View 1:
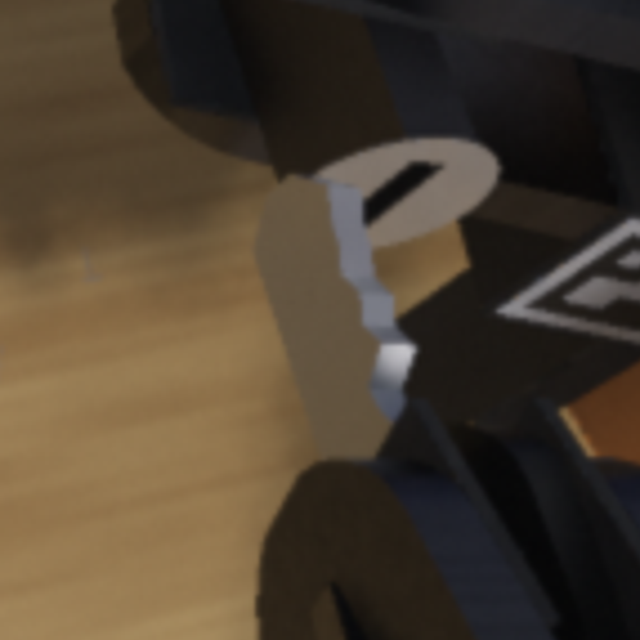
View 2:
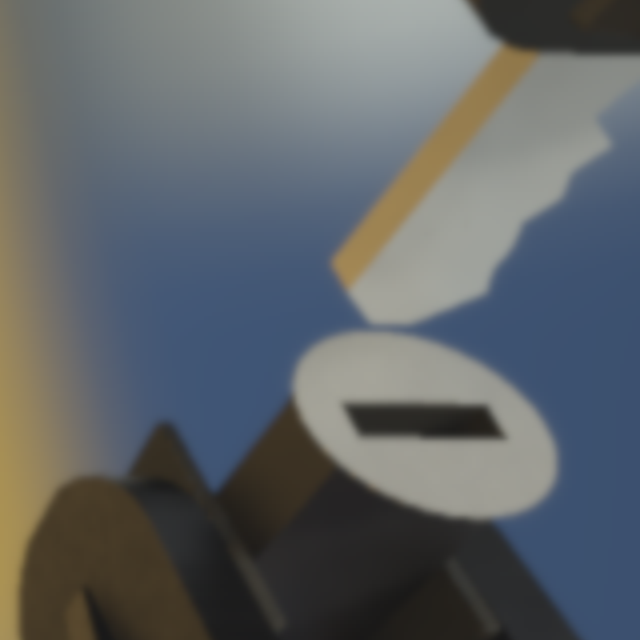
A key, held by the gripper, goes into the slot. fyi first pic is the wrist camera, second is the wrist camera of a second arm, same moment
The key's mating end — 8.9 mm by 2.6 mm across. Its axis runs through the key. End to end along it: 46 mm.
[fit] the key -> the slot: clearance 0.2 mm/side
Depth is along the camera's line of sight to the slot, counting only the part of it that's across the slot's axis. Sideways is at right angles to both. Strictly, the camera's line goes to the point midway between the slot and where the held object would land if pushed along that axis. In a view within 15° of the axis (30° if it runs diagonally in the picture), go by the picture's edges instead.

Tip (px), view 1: [293, 186]
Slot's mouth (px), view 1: [385, 197]
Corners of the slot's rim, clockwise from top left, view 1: [327, 228], [412, 159], [447, 164], [360, 232]
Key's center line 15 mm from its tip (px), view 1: [356, 363]
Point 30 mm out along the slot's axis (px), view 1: [514, 563]
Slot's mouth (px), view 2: [422, 421]
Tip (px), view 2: [382, 308]
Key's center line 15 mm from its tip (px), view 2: [524, 139]
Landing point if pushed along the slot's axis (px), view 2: [375, 316]
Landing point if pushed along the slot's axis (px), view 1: [290, 177]
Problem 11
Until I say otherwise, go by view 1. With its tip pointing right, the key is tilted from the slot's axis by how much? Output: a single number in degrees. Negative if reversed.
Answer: -1
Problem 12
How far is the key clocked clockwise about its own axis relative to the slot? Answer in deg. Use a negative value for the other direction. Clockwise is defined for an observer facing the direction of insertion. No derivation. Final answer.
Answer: -1
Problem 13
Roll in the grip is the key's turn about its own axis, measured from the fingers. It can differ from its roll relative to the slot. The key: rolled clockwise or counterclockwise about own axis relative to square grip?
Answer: Clockwise
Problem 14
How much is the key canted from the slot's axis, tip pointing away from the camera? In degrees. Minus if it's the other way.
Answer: -1
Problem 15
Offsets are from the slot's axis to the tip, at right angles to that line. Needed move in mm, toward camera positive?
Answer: -6.9 mm
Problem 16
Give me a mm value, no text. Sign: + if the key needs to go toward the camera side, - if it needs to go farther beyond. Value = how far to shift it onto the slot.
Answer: -6.9
